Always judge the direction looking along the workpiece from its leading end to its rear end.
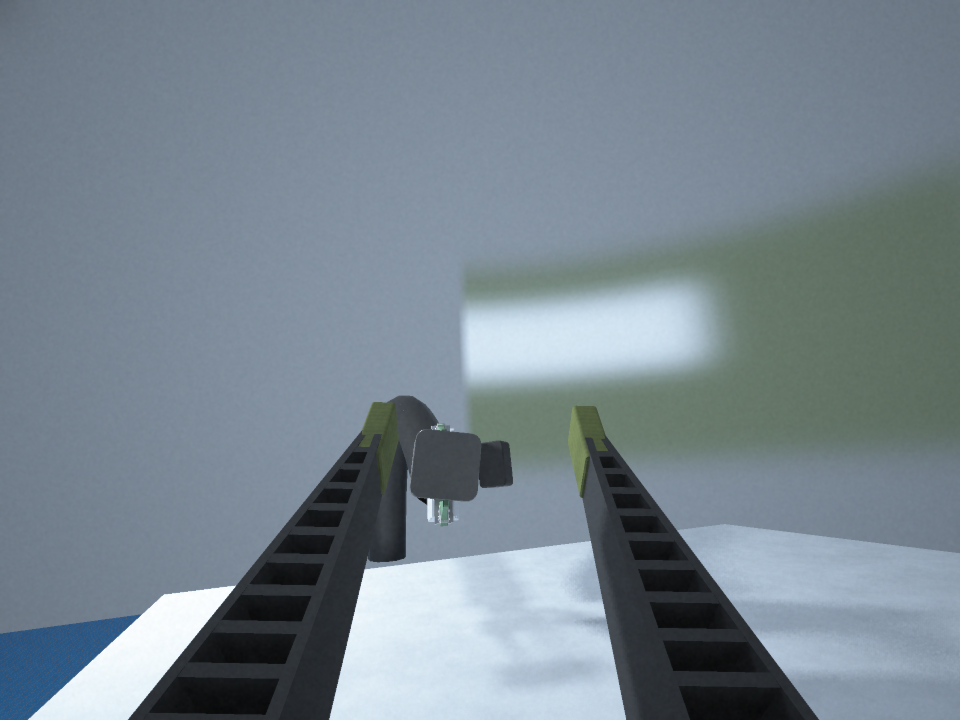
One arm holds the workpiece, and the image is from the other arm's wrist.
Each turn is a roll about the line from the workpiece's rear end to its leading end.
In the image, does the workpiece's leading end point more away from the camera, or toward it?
toward
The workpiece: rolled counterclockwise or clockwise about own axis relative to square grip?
clockwise
